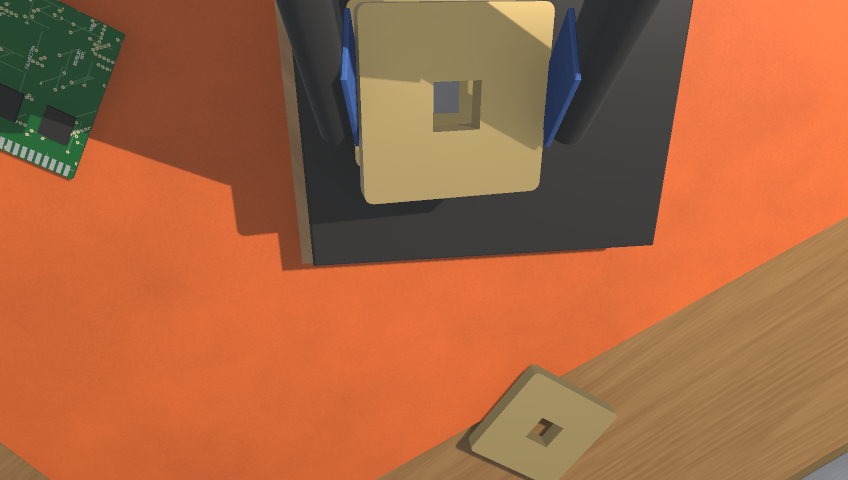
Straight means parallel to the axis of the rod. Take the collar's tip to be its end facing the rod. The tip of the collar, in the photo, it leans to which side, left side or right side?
left
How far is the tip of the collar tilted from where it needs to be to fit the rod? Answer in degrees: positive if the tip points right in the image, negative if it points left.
-8°
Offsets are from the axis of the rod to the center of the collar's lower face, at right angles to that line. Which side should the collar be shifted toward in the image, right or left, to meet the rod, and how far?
Left, 1.0 mm
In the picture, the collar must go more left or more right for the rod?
More left
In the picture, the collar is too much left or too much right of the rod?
Too much right
